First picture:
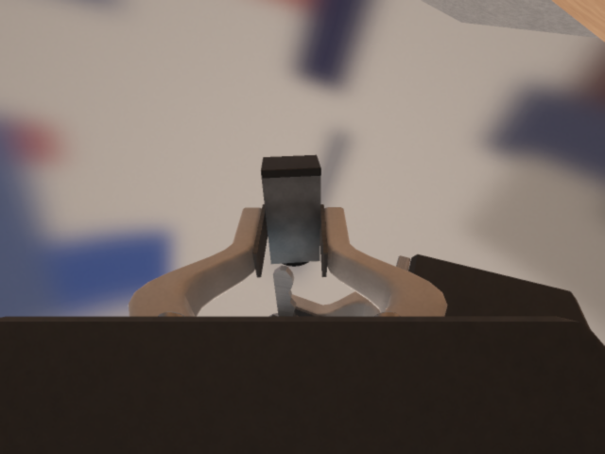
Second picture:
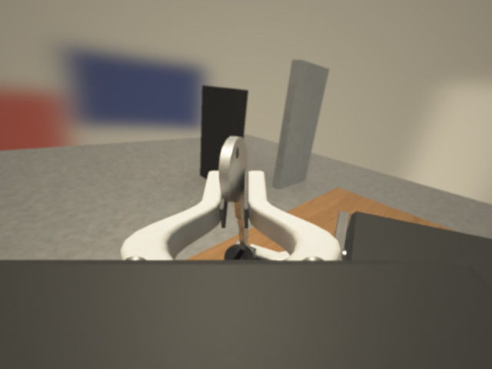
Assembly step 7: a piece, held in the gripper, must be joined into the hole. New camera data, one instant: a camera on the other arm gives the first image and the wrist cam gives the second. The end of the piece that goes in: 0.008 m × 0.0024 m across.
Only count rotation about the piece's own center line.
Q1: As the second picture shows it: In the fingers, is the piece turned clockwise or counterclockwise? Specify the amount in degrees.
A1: 13.4 deg clockwise

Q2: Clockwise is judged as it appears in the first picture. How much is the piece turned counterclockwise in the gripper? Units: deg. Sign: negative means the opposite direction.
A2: 13.4

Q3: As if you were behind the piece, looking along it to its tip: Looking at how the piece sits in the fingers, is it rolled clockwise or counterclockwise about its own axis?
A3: clockwise
